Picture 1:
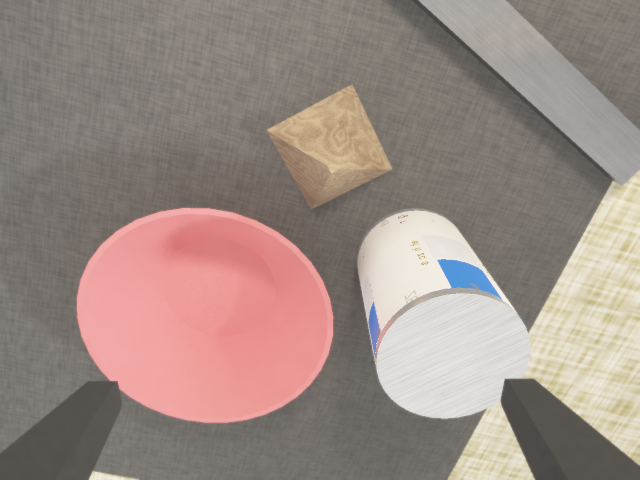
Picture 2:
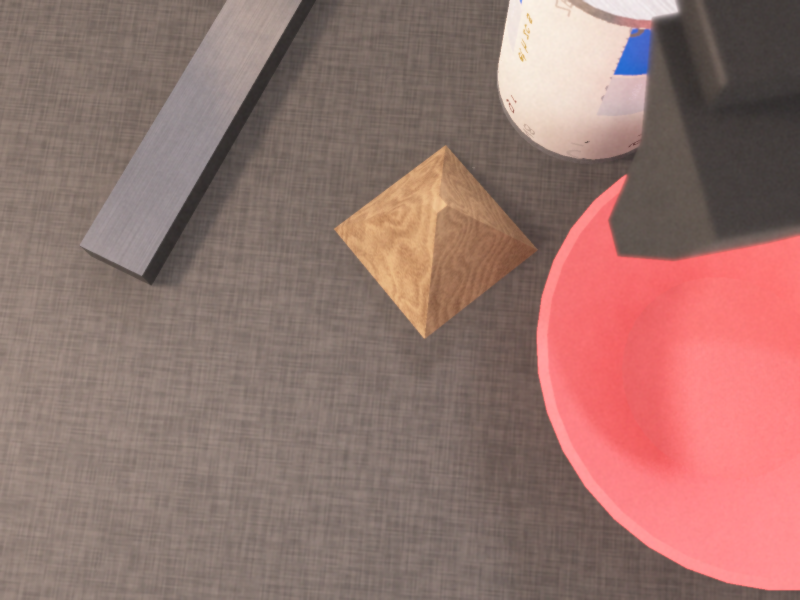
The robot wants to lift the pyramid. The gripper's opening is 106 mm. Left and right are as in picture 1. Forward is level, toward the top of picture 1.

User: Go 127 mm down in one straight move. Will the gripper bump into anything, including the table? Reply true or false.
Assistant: false
